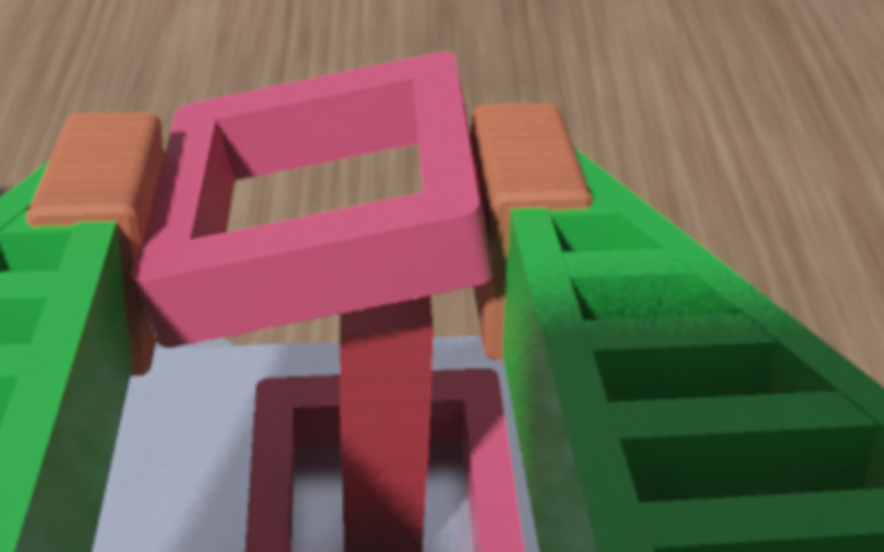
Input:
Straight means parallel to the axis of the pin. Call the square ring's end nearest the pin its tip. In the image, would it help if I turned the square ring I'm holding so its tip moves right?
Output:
No

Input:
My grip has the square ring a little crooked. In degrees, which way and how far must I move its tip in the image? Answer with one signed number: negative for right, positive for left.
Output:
13°

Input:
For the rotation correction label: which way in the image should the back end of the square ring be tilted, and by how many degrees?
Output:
Right, 13°

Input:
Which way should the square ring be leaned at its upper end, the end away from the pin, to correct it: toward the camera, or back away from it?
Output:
Toward the camera

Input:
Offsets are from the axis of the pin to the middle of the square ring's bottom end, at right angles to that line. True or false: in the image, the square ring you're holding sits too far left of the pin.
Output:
True

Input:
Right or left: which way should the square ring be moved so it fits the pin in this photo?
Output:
right

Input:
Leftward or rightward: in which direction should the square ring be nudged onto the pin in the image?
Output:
Rightward

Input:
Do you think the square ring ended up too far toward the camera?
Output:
No

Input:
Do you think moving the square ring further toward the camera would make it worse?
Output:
No

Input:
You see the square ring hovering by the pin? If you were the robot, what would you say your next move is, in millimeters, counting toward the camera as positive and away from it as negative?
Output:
+3.2 mm
